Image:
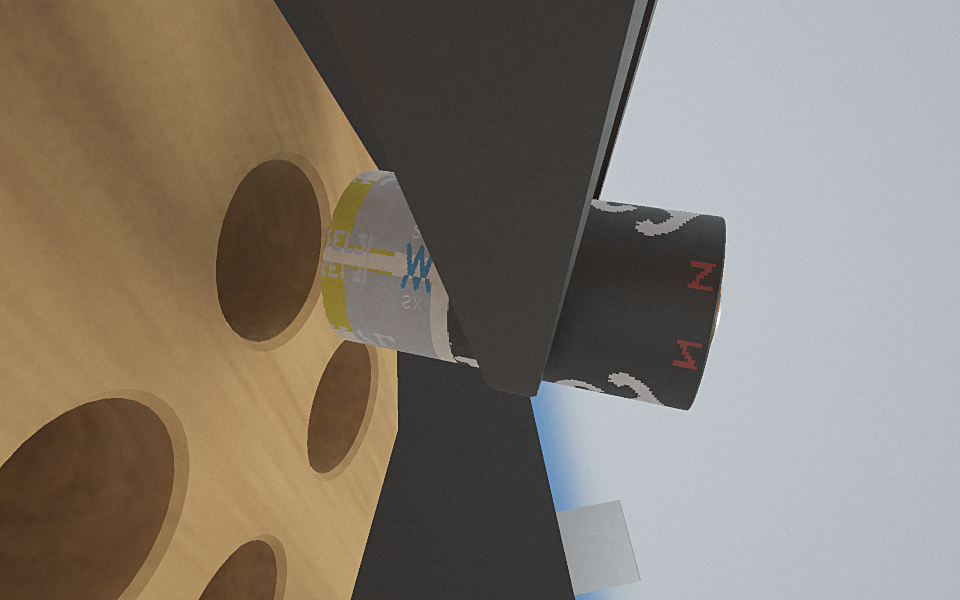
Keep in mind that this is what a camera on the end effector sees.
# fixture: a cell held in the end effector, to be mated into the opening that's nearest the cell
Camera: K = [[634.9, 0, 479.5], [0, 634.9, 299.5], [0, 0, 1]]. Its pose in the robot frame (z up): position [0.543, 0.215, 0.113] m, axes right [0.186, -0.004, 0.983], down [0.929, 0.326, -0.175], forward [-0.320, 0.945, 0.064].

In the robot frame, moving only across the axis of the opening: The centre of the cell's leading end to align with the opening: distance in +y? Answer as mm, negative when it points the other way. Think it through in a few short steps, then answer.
Move down in the image ≈ 1.7 mm, along [0.87, 0.35, -0.34]
Move away from the camera ≈ -1.4 mm, along [-0.25, 0.92, 0.30]
y: 1.7 × 0.35 + -1.4 × 0.92 = -0.7 mm
Answer: -0.7
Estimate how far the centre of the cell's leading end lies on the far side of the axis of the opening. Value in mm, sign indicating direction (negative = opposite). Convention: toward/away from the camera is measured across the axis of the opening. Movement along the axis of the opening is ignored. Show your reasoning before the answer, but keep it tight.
Leading end at [363, 255], opening at [282, 253]
Gap along the axis ≈ 12.7 mm
Pushed straight in, it lands at [289, 243]
Its miss has a component of 5.0 px away from the camera
Scale that way ≈ 3.51 px/mm
Offset = 5.0 / 3.51 = 1.4 mm
Answer: +1.4
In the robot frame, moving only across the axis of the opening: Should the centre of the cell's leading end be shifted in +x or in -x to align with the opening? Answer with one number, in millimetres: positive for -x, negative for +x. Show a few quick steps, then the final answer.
Move down in the image ≈ 1.7 mm, along [0.87, 0.35, -0.34]
Move away from the camera ≈ -1.4 mm, along [-0.25, 0.92, 0.30]
x: 1.7 × 0.87 + -1.4 × -0.25 = 1.8 mm
Answer: -1.8
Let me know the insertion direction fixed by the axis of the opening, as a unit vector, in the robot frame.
[-0.41, 0.17, -0.89]
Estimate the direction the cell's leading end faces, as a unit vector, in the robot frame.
[-0.41, 0.17, -0.89]
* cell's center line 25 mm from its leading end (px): [523, 283]
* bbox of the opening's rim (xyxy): [222, 160, 327, 343]
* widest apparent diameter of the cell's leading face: 172 px
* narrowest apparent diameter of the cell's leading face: 74 px
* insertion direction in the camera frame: [-0.96, -0.17, 0.24]
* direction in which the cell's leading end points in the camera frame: [-0.96, -0.17, 0.24]
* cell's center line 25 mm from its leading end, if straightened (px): [523, 283]
